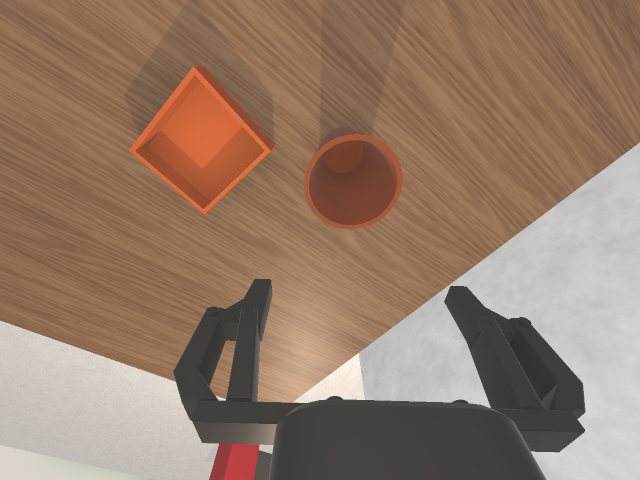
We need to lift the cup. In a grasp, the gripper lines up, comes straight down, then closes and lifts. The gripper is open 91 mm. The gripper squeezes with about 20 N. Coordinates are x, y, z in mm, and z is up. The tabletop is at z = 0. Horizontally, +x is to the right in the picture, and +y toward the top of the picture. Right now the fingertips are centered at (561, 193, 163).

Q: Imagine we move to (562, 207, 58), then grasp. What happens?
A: It's held firmly, and lifts cleanly.
